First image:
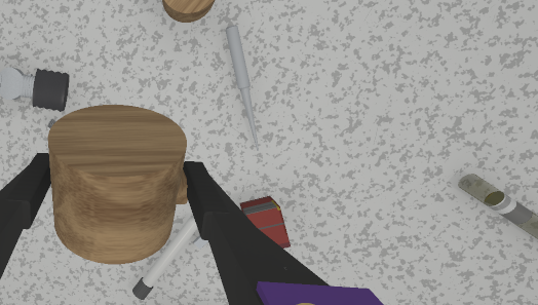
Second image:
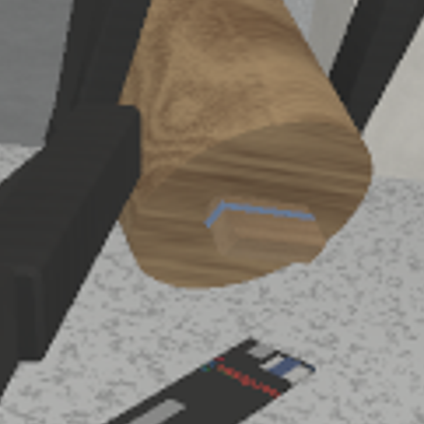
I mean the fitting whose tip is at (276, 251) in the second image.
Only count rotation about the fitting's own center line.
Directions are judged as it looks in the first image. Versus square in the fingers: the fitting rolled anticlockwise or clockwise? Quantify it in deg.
Anticlockwise, 8 deg
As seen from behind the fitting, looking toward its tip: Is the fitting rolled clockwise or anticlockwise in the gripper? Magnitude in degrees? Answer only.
Anticlockwise, 8 deg
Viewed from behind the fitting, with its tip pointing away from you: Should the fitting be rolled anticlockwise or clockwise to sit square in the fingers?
Clockwise
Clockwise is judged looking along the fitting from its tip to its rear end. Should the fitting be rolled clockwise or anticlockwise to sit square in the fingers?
Anticlockwise
